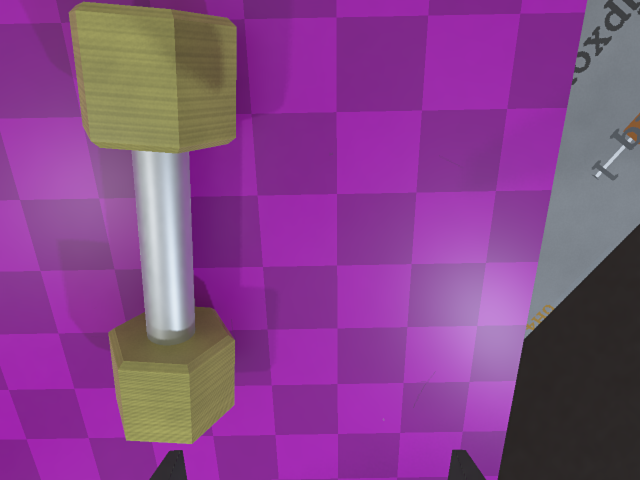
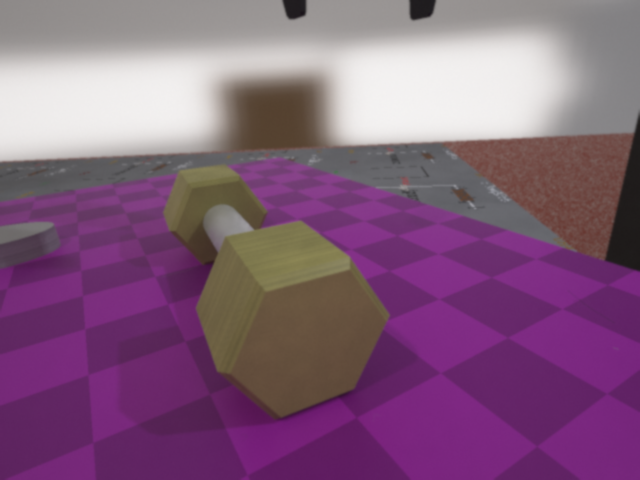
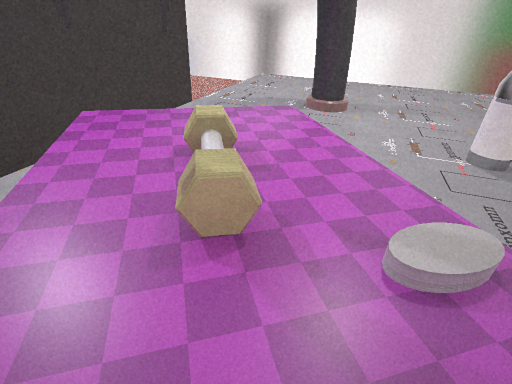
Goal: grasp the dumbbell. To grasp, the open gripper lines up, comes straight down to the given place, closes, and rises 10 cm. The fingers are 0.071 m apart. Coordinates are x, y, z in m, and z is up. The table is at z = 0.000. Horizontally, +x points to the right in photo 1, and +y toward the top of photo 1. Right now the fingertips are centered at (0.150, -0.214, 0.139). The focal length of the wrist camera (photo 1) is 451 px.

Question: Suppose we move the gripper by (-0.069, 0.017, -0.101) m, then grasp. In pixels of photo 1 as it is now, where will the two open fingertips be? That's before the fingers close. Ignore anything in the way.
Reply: (90, 252) and (244, 252)

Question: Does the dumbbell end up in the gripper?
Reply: No.

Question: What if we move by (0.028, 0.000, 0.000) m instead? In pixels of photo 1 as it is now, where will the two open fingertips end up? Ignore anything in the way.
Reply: (289, 466) and (553, 465)

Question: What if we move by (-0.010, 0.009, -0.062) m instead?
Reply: (200, 314) and (383, 314)

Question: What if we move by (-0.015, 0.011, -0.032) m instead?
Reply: (162, 358) and (381, 358)

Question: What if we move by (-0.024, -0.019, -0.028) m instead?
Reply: (143, 437) and (350, 436)

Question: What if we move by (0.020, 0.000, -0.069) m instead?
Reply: (278, 323) and (452, 322)
